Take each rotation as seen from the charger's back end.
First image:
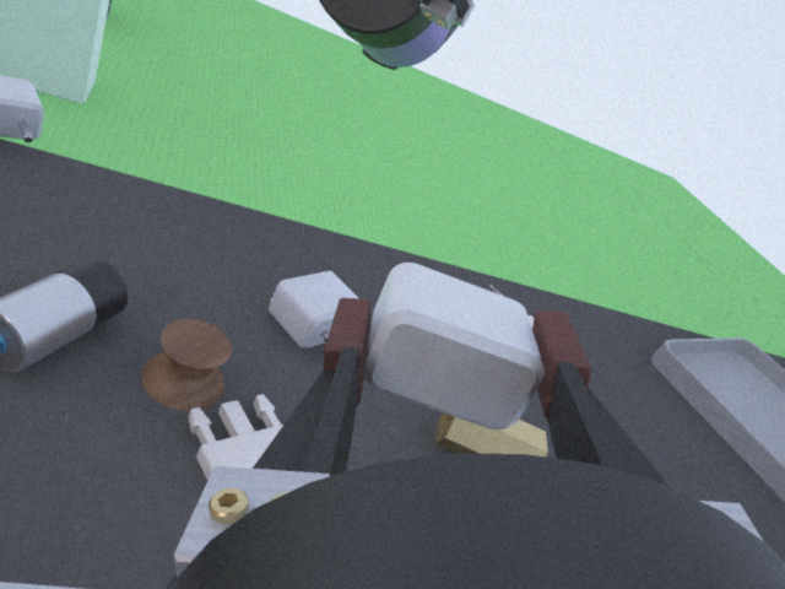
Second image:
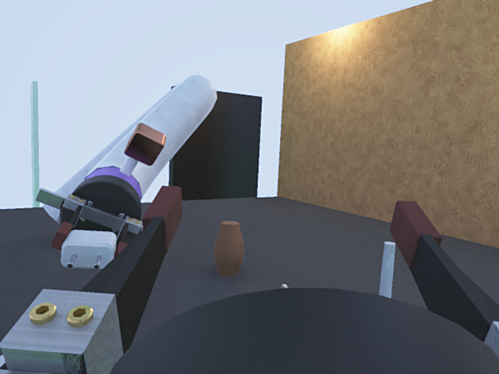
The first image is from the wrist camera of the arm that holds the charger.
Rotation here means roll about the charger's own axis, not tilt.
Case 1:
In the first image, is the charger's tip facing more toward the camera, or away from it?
away
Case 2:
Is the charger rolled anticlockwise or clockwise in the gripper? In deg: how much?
clockwise, 18 degrees
